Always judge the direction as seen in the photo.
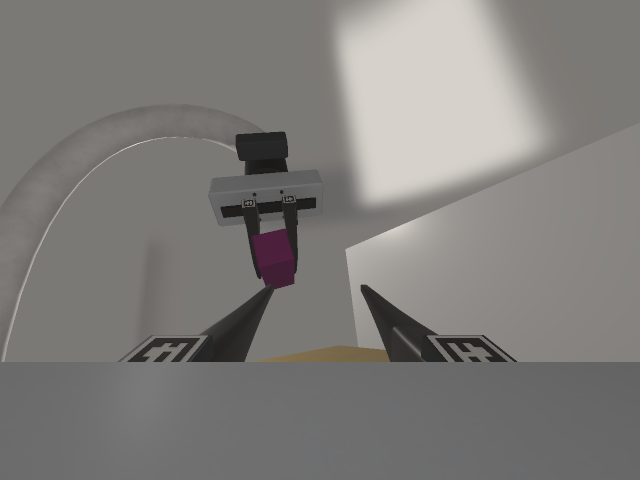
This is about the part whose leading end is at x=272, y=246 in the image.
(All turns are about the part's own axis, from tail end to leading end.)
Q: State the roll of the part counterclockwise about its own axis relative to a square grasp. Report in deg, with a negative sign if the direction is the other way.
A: 7

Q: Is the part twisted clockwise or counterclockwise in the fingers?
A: counterclockwise
